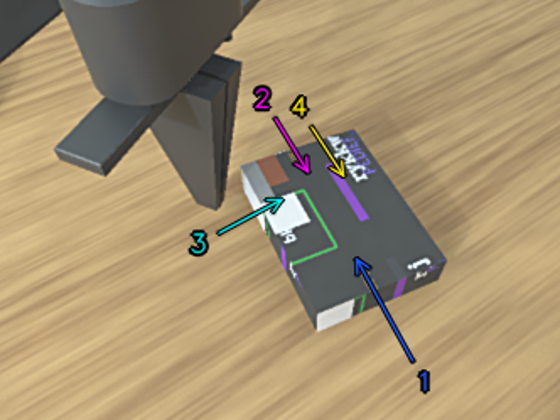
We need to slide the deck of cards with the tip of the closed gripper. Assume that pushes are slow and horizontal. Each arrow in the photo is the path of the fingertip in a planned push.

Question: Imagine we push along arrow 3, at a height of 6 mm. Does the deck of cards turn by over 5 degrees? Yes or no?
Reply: Yes
